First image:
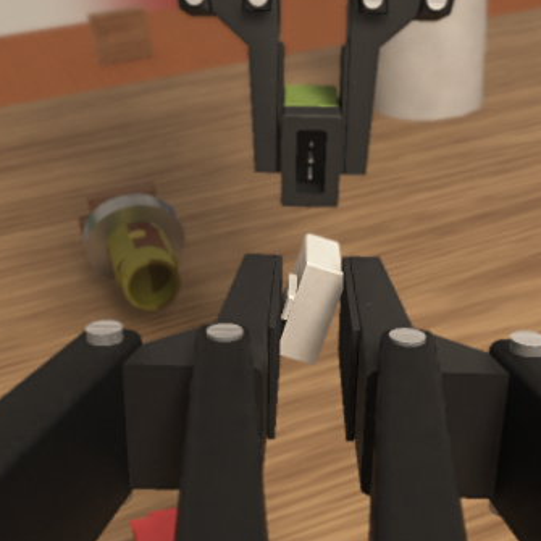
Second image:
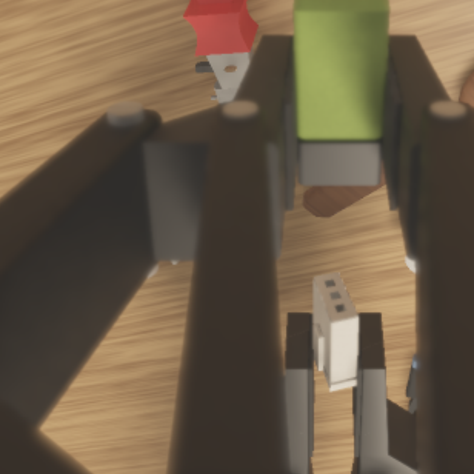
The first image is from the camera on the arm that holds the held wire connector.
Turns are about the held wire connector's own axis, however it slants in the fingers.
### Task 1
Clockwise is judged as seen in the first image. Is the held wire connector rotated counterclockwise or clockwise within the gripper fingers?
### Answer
Clockwise
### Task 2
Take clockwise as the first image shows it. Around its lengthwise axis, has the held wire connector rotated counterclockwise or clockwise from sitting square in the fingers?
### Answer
Clockwise
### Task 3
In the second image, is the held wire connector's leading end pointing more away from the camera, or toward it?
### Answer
Toward
